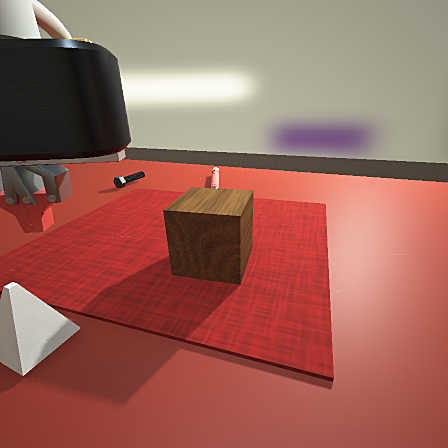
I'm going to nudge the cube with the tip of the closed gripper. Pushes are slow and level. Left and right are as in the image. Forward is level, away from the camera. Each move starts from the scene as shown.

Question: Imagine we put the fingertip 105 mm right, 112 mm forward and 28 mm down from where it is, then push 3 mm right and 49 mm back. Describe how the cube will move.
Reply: It slides, and turns counterclockwise by about 15° (seen from above).

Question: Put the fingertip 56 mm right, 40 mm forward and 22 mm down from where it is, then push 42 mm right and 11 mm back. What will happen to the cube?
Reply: It slides, and turns counterclockwise by about 25° (seen from above).
